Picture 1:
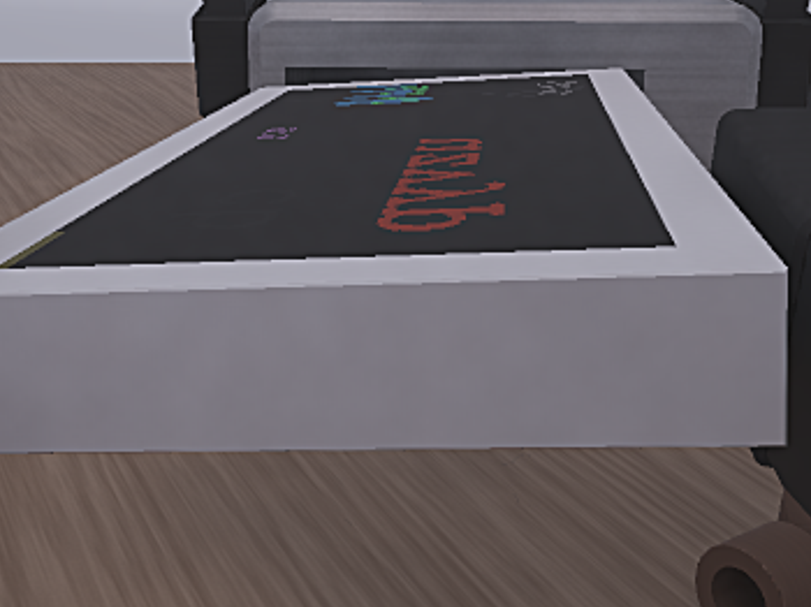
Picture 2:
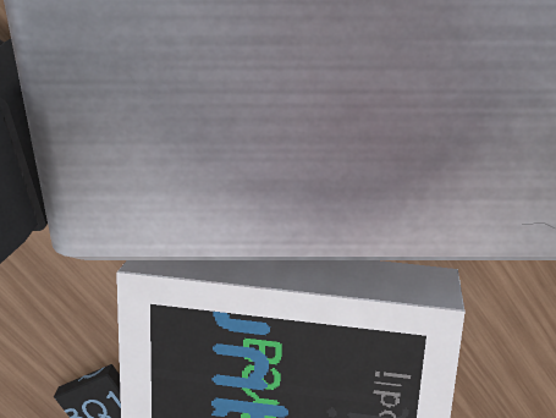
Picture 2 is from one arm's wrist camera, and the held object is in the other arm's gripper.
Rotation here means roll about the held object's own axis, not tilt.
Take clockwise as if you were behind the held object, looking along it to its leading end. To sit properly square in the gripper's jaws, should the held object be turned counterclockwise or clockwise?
Clockwise
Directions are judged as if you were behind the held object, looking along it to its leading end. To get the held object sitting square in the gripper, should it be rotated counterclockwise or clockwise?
Clockwise
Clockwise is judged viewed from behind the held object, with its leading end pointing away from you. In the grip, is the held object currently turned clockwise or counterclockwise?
Counterclockwise
